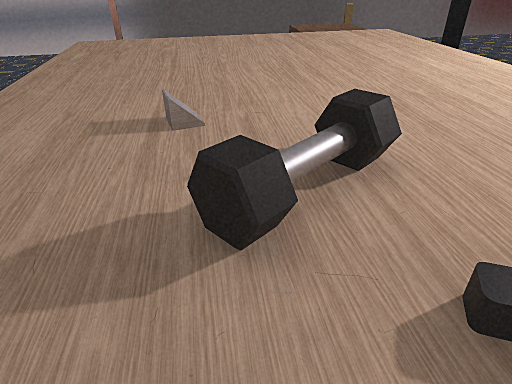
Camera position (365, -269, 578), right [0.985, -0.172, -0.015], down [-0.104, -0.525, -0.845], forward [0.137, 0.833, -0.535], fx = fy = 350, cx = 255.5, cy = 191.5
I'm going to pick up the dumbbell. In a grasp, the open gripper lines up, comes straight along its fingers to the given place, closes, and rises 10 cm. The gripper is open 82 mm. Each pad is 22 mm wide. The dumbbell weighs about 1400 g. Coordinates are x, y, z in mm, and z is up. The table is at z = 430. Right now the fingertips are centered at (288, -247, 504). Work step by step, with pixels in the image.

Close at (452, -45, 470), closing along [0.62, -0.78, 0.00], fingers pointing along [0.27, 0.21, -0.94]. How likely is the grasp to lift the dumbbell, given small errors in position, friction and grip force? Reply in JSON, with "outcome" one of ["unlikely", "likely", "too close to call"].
Open fingertips: (278, 130) and (375, 160)
Their height above the table: 40 mm
Way in: clear.
The fingers overlap it by 5 mm from their tips.
They meet a corner or a slope.
That's too steep for friction to hold.
Answer: {"outcome": "unlikely"}
